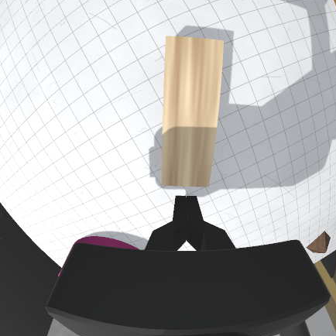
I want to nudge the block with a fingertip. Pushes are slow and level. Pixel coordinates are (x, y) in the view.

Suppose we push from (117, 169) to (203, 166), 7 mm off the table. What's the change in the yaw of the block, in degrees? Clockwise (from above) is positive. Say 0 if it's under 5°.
-37

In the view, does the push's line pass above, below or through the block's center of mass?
Below it

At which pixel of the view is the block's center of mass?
(189, 113)

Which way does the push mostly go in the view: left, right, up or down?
right
